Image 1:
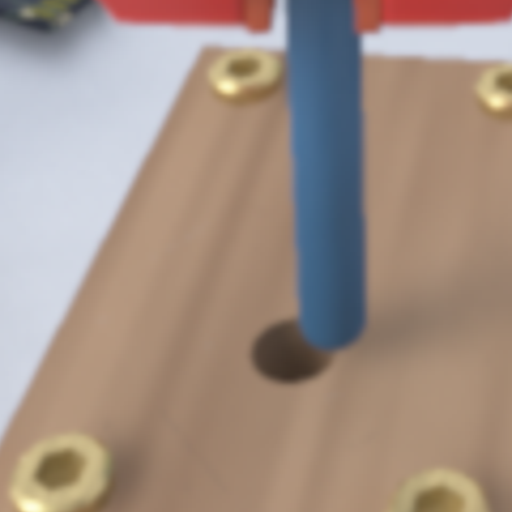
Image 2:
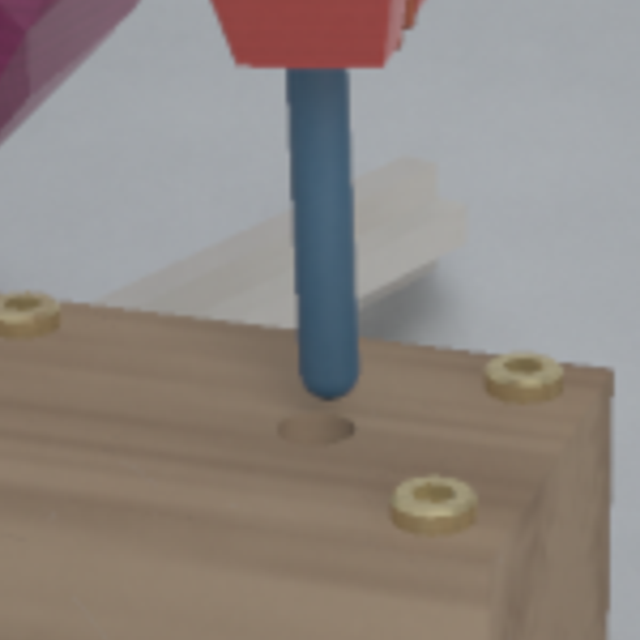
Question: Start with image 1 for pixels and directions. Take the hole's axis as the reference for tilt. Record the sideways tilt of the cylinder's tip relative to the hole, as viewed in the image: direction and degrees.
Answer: Left, 3°

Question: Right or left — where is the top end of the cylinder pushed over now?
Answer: It is pushed over to the right.

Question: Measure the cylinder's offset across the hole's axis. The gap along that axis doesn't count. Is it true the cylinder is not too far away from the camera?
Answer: Yes

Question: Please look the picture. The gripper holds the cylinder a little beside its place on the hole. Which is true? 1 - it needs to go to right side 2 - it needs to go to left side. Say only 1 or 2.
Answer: 2
